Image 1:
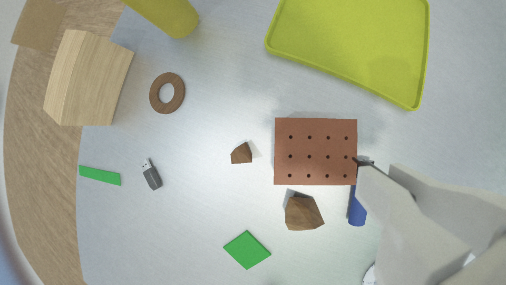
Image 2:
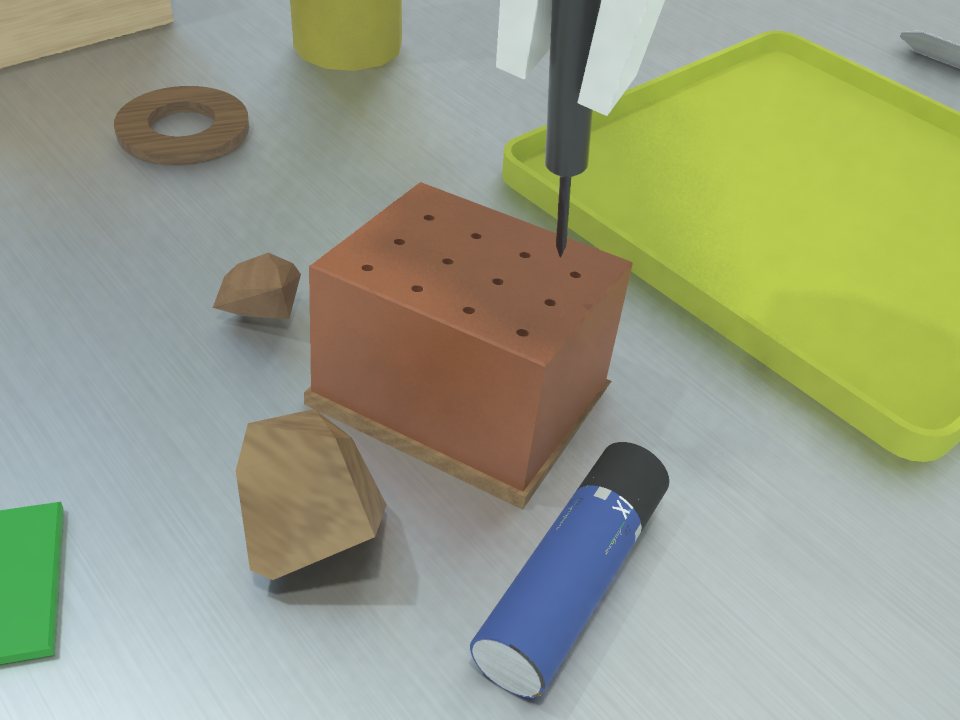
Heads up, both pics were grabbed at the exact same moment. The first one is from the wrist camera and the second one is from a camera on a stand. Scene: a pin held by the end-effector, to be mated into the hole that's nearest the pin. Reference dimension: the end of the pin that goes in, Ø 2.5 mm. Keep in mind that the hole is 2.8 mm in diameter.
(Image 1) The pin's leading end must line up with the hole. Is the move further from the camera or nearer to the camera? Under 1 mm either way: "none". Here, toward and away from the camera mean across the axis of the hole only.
none
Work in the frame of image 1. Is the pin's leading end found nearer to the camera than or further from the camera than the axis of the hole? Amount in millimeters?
Further, 0.4 mm
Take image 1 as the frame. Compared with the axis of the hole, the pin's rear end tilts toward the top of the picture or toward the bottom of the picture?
Down
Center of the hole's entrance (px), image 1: [345, 157]
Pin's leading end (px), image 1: [352, 157]
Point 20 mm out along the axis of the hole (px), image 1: [354, 158]
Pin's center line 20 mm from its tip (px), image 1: [361, 165]
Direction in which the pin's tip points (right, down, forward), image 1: [0.16, -0.17, 0.97]
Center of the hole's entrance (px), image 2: [550, 302]
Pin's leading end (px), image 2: [560, 256]
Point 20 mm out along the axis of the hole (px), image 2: [562, 232]
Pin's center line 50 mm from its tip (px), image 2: [572, 71]
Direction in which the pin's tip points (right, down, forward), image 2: [0.01, 0.65, 0.76]
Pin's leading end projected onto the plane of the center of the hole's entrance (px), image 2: [552, 302]
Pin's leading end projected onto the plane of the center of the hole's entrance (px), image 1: [346, 156]
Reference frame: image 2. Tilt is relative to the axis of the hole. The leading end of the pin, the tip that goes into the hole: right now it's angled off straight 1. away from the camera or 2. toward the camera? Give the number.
1
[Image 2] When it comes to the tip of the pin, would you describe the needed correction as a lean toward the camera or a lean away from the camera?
Toward
